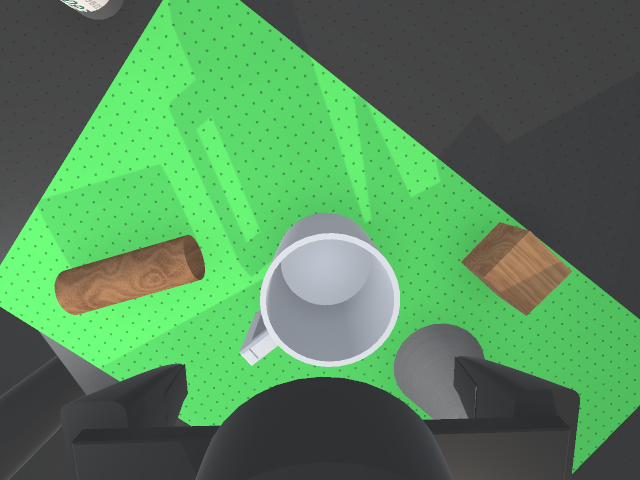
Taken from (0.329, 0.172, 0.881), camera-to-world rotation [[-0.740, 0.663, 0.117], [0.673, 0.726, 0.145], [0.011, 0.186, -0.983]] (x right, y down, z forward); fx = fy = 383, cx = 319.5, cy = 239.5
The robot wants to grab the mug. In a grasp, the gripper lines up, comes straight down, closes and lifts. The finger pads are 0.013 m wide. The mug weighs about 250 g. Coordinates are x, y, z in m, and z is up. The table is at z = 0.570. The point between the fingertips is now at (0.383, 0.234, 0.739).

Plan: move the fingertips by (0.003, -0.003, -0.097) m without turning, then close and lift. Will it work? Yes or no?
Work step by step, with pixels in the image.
Open fingertips: (228, 298) and (394, 293)
Their height above the table: 0.072 m
Way in: clear.
The fingers overlap it by 0.027 m from their tips.
Width at the pads: 0.081 m
Once gripped, the pads press on it head-on.
Weight: about 250 g
Center of mass: (320, 280), 0.005 m horizontally from the middle of where it's gripped
The pads can hold that.
Answer: Yes

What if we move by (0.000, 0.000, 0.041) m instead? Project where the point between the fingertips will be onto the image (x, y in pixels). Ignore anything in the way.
(322, 448)

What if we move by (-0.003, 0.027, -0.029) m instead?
(362, 377)

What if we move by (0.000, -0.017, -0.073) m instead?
(299, 289)
